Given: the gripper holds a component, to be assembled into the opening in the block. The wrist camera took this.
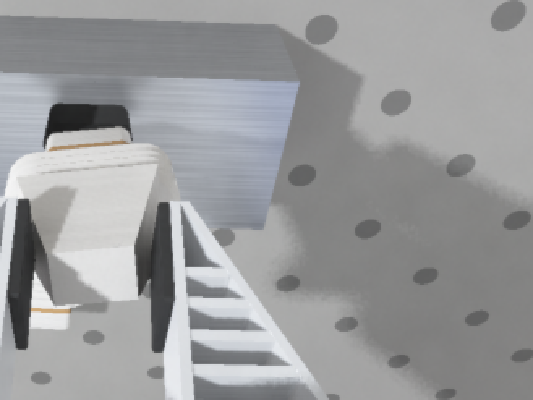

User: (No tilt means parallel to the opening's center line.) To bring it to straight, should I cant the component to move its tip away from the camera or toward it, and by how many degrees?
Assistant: Tip toward the camera, 11°
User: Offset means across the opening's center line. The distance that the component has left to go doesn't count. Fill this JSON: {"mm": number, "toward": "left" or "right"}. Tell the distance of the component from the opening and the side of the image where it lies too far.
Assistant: {"mm": 1, "toward": "right"}
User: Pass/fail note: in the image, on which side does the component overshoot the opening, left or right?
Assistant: Right
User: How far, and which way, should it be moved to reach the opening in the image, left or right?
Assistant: 1 mm left
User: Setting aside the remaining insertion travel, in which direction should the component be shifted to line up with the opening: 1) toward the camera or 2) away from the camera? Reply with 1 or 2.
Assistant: 2
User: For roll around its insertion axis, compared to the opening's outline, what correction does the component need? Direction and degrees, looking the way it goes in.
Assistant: Clockwise 7°
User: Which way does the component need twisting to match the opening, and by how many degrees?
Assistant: Clockwise, 7°
